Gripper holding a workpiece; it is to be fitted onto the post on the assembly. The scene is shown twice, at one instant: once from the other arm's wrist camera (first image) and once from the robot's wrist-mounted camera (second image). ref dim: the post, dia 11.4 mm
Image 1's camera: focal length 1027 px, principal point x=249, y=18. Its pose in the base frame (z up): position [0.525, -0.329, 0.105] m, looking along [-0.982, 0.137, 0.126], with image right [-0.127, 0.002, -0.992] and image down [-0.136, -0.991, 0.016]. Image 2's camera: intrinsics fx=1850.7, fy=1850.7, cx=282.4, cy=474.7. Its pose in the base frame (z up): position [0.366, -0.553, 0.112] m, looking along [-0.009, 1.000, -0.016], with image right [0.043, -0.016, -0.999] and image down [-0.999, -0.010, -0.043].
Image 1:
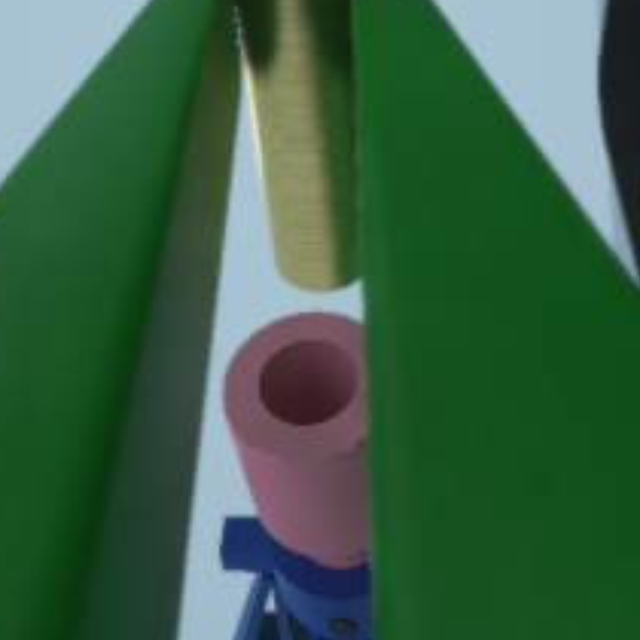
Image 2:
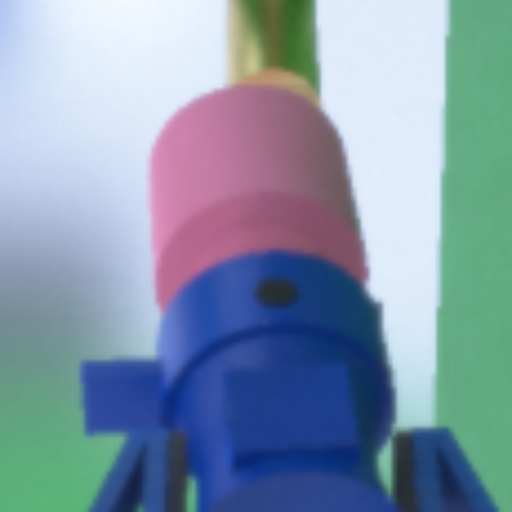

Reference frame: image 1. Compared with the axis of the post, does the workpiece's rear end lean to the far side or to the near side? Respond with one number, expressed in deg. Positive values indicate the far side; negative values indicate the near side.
-0.9
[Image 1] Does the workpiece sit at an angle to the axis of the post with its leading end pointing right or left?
left
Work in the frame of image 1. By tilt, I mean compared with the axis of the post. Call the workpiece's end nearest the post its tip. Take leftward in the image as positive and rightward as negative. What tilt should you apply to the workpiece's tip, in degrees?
-3.9°
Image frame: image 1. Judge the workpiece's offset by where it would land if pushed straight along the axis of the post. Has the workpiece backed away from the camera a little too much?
No
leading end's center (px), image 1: x=307, y=380
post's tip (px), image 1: x=323, y=253
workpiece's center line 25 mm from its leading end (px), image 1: x=336, y=499
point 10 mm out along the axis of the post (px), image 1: x=329, y=312
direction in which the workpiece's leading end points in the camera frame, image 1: [-0.19, -0.82, -0.54]
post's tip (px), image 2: x=273, y=112
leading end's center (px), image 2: x=247, y=169
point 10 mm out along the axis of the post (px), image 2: x=274, y=160
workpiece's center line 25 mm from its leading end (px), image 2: x=266, y=313
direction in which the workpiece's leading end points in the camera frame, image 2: [-0.09, -0.68, 0.73]
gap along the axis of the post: 17.7 mm
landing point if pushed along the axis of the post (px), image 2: x=247, y=82
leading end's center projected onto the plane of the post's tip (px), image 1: x=293, y=279
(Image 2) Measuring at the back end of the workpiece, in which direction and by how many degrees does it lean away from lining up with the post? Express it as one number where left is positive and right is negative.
-4.0°
